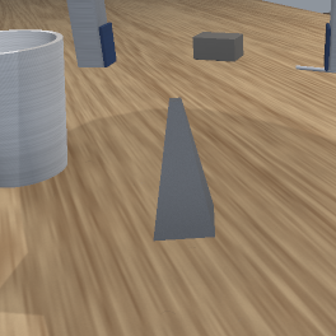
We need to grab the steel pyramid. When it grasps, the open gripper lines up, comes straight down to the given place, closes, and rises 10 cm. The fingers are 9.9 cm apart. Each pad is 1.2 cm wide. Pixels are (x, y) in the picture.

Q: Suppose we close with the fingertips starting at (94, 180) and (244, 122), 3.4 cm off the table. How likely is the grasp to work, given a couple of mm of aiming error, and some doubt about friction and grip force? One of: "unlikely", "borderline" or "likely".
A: unlikely
